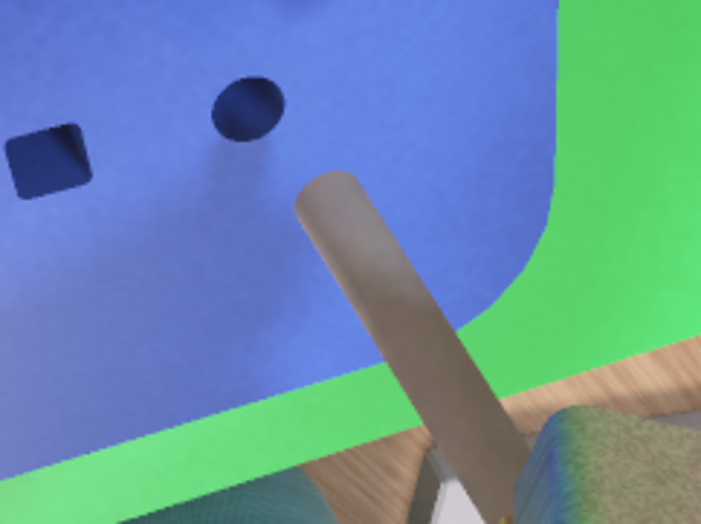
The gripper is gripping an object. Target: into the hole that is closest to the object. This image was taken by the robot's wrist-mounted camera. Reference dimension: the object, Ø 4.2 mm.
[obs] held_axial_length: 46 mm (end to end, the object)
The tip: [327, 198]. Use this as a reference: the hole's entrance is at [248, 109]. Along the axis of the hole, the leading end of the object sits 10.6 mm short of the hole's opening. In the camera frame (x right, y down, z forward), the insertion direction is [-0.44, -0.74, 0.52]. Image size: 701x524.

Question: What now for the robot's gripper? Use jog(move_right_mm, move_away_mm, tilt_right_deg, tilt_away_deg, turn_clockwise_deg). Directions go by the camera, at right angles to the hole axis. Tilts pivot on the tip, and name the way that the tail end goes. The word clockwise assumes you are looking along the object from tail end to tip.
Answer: jog(-1.4, 0.4, -2, -8, 0)
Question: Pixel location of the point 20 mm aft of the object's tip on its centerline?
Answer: [485, 451]
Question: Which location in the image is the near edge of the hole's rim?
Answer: [232, 82]
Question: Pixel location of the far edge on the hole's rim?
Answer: [264, 136]
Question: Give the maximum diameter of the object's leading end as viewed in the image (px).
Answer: 71 px
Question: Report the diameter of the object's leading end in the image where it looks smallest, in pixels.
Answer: 47 px
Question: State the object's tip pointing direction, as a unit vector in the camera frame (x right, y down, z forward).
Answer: [-0.49, -0.78, 0.39]
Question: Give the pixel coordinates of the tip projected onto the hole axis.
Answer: [309, 215]
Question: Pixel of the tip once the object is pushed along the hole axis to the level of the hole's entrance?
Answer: [265, 93]
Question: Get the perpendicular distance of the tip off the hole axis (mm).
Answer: 1 mm
